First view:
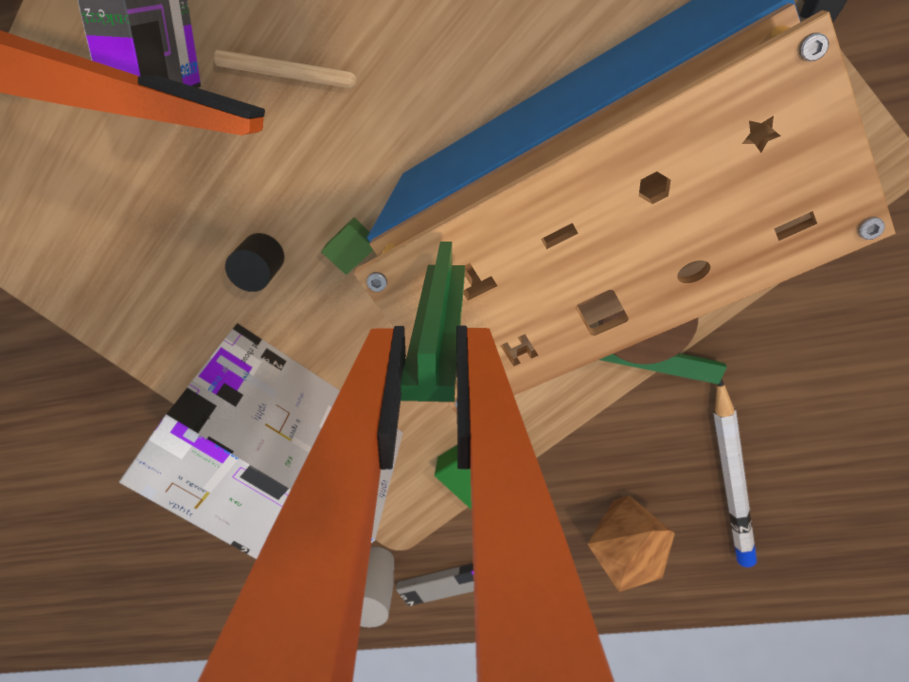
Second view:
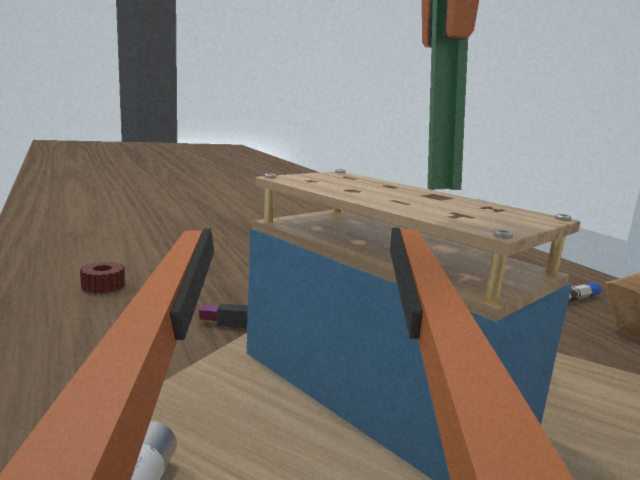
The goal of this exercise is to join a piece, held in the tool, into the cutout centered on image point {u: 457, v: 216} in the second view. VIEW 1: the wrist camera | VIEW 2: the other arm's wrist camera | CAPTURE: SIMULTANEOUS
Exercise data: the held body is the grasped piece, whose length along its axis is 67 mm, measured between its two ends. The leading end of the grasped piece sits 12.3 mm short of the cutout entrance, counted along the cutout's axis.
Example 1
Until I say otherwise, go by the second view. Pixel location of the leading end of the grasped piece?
[442, 188]
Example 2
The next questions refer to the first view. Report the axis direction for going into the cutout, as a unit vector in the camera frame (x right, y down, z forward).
[0.10, -0.52, 0.85]
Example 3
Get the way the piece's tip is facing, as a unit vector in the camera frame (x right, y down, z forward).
[0.04, -0.45, 0.89]
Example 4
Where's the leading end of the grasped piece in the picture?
[446, 259]
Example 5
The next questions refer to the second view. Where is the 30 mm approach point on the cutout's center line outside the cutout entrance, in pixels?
[468, 141]
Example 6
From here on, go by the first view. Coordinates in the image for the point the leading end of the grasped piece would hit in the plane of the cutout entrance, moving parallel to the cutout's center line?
[450, 242]
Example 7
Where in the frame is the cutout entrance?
[473, 279]
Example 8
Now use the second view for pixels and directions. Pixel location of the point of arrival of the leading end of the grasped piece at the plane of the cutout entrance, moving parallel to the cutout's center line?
[437, 220]
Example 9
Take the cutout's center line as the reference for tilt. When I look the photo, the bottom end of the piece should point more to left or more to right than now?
left
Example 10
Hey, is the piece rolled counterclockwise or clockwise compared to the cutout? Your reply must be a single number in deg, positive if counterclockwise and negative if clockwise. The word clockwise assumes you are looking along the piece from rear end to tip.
-31
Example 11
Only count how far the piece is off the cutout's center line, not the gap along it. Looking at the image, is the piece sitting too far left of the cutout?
Yes
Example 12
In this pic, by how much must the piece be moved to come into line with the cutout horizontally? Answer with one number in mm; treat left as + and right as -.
-7 mm
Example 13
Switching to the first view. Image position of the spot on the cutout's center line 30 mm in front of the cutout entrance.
[465, 328]
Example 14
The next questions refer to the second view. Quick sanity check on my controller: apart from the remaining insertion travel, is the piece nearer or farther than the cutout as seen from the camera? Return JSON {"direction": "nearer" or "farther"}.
{"direction": "nearer"}
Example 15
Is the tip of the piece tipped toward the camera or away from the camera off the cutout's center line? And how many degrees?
toward, 1°
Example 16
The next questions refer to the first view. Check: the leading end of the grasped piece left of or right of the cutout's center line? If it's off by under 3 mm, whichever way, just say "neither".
left
